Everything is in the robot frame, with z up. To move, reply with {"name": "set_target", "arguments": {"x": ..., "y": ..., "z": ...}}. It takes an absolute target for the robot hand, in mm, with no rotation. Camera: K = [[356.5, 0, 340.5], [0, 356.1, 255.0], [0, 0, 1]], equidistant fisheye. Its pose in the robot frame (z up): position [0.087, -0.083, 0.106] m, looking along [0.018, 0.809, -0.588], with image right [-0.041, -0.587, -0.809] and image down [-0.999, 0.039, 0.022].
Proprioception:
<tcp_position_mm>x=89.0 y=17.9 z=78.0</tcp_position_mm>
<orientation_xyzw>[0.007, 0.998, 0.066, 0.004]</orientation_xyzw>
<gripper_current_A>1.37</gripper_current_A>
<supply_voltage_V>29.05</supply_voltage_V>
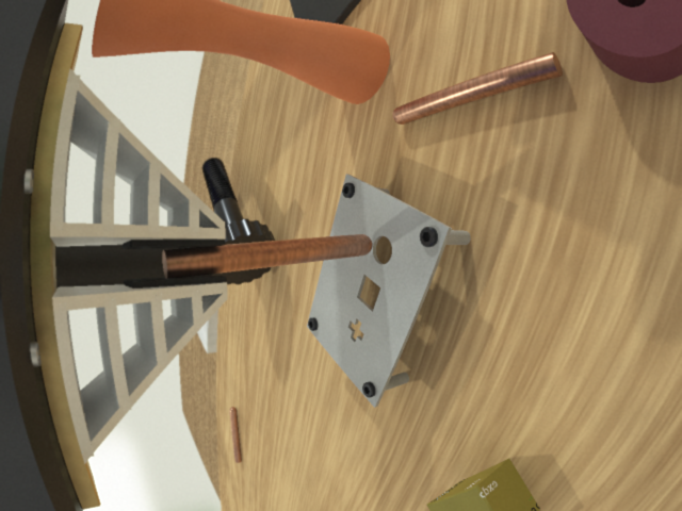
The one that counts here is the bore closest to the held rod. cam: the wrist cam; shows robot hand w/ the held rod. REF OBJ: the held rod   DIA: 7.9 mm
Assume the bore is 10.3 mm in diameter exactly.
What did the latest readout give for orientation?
[0.007, 0.998, 0.066, 0.004]
